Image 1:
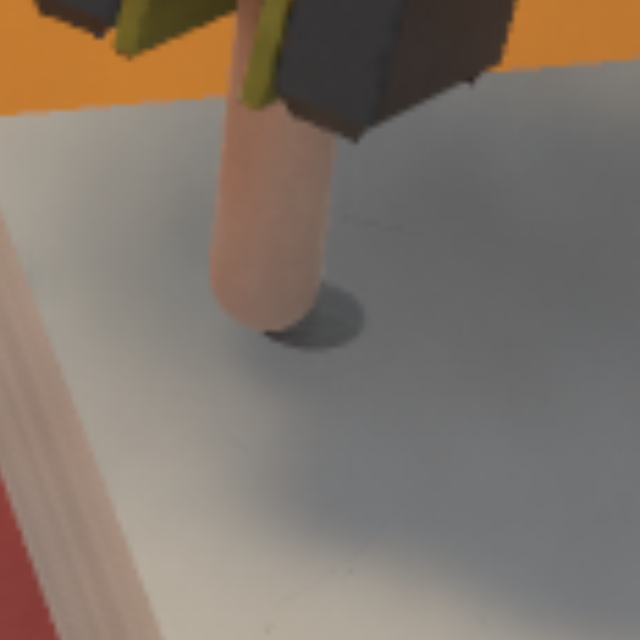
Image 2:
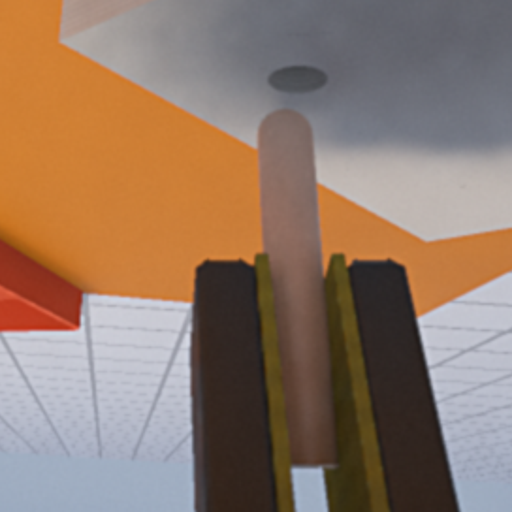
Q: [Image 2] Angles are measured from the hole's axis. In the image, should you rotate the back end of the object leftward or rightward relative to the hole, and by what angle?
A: Leftward, 3.2°
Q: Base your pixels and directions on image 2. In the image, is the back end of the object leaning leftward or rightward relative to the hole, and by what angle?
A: Rightward, 3.2°
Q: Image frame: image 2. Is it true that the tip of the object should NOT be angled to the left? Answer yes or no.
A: yes
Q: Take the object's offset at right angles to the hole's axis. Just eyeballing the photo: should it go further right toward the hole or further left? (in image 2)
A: It should go further right.
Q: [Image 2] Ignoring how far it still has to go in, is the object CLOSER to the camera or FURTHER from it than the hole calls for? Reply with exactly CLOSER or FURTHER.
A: FURTHER
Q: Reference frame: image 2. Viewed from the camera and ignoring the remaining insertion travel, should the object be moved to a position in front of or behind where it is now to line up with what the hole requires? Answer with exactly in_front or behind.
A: in_front
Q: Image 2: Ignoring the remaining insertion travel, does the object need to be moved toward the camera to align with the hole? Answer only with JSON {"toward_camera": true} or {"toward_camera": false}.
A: {"toward_camera": true}
